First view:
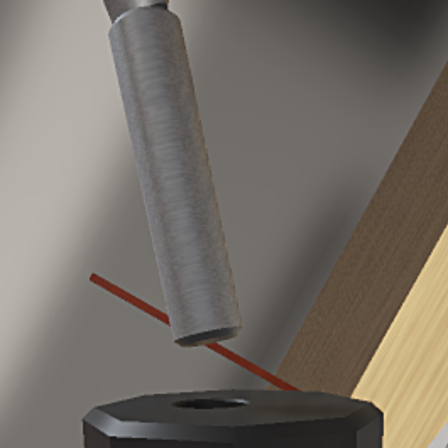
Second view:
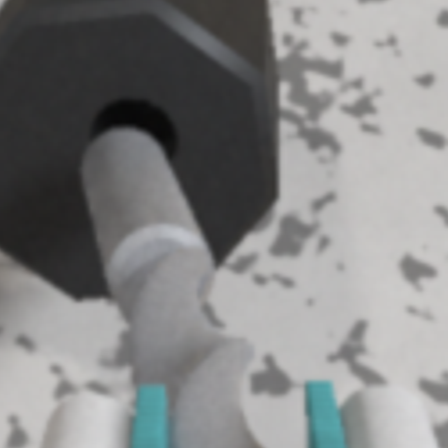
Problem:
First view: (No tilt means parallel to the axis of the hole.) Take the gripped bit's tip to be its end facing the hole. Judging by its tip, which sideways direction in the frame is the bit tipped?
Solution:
Right
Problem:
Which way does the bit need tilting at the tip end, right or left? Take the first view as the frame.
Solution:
Left
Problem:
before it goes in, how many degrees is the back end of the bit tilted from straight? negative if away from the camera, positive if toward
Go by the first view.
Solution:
-8°
